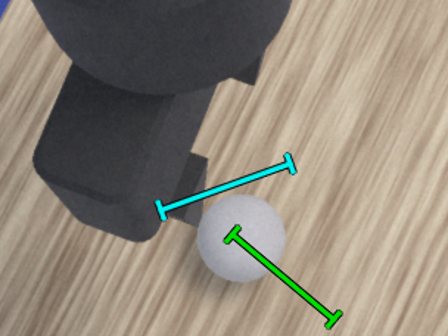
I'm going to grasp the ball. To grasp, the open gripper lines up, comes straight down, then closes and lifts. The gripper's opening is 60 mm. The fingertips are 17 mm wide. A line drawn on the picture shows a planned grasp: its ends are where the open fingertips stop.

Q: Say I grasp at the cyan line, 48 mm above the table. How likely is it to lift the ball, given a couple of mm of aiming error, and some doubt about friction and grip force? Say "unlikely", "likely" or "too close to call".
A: unlikely
